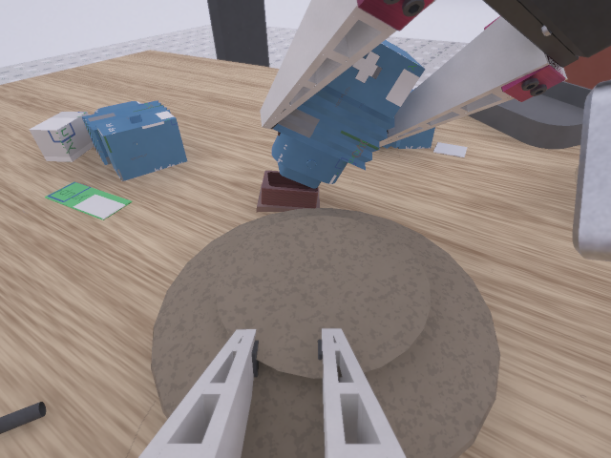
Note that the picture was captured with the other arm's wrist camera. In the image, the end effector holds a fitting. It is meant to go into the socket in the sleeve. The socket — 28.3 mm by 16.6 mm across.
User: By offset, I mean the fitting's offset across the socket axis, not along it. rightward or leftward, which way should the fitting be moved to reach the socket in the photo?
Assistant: leftward
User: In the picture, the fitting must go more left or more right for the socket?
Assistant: More left
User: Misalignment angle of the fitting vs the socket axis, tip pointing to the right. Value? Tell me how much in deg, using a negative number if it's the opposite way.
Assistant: -21.0
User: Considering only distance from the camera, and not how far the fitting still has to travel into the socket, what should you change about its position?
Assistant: Move it farther from the camera
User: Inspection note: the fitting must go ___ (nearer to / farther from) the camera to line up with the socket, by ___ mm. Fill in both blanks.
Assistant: Farther from, 1.8 mm
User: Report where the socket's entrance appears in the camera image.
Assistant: [290, 180]
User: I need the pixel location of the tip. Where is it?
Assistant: [298, 175]
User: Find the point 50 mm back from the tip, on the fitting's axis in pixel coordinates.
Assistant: [341, 95]
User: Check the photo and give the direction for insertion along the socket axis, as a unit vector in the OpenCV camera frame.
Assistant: [-0.09, 0.78, 0.62]
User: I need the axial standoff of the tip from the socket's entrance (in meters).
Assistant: 0.0049 m
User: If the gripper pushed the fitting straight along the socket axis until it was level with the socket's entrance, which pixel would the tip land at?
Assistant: [297, 182]
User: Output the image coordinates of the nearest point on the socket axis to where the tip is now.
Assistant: [291, 173]
